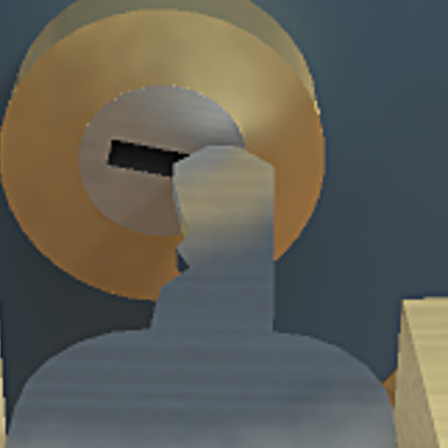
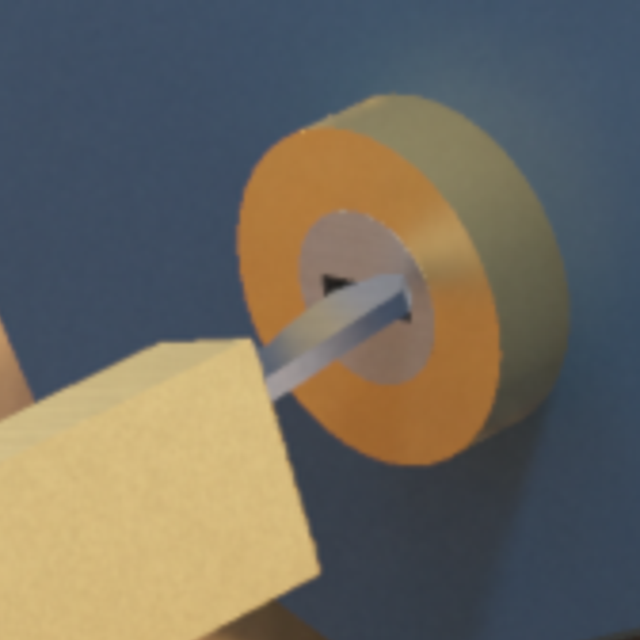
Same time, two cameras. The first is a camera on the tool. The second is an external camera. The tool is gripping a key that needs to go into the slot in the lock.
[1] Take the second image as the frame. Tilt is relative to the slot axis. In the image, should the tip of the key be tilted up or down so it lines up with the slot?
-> down
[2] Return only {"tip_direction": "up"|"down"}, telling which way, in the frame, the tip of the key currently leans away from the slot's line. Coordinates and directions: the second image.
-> {"tip_direction": "up"}
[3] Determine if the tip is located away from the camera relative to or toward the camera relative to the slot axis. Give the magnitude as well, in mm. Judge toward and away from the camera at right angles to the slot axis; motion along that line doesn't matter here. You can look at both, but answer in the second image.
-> toward, 5.4 mm
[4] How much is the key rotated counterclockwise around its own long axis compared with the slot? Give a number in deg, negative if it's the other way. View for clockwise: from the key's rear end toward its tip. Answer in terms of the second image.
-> 12
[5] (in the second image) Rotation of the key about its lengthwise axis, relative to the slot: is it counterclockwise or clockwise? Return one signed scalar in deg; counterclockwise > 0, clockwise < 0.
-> 12
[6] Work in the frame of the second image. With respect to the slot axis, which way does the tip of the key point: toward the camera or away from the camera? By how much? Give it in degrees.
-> toward, 4°
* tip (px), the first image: [223, 155]
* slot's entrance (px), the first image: [163, 162]
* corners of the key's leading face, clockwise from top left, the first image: [207, 145], [238, 146], [238, 164], [207, 163]
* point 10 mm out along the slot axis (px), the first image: [159, 218]
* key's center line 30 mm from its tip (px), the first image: [206, 398]
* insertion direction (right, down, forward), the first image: [-0.06, -0.40, 0.91]
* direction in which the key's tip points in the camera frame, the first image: [-0.01, -0.50, 0.87]
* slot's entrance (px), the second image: [366, 298]
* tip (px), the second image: [396, 284]
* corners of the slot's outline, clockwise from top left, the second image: [321, 273], [408, 292], [412, 323], [325, 303]
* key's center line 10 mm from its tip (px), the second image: [309, 340]
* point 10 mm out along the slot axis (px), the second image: [280, 341]
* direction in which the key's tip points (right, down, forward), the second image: [0.69, -0.47, 0.55]
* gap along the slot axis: 1.3 mm
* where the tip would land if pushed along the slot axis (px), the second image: [406, 279]
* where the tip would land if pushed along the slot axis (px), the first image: [222, 148]
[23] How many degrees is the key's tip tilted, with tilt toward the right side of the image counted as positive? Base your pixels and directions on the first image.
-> 3°
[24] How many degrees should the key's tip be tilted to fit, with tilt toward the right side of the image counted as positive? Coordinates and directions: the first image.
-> -3°
